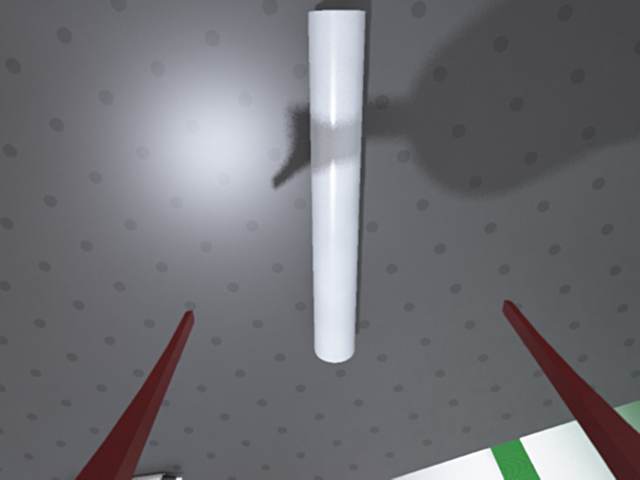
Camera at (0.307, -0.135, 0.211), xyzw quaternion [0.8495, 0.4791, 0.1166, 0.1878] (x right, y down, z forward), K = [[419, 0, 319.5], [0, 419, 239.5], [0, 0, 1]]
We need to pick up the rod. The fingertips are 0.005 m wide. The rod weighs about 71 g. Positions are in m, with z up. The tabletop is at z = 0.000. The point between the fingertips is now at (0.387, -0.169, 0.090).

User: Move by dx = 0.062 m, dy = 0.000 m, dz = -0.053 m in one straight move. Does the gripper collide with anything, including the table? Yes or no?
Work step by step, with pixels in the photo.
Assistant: Path of the gripper's tip: (348, 310) to (398, 335)
Height above the table: 0.090 m to 0.037 m
Nothing is in the way.
Answer: No

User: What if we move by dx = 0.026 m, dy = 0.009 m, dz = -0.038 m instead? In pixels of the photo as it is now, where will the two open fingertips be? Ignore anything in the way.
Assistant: (266, 297) and (506, 290)

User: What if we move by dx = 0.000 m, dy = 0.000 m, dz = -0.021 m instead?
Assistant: (207, 283) and (480, 274)
